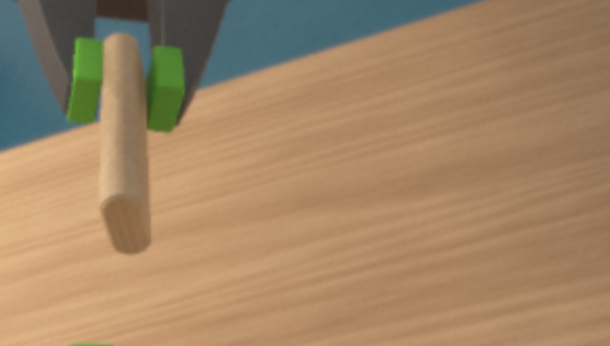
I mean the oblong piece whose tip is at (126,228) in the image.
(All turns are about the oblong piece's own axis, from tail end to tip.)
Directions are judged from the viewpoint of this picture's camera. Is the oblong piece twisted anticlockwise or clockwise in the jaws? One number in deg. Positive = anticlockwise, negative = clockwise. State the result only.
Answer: 23.0
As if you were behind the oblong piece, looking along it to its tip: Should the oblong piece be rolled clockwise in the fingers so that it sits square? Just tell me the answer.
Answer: No
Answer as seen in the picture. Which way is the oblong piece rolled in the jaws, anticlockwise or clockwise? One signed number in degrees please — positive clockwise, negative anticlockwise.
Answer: -23.0
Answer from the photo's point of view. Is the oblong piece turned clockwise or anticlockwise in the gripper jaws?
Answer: Anticlockwise
